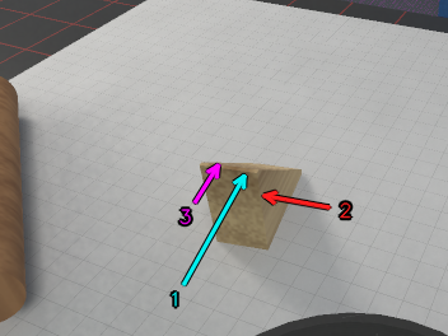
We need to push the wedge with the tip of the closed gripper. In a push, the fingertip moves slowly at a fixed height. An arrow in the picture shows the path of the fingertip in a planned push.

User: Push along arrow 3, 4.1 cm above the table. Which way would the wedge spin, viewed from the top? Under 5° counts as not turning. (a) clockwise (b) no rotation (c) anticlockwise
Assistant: a
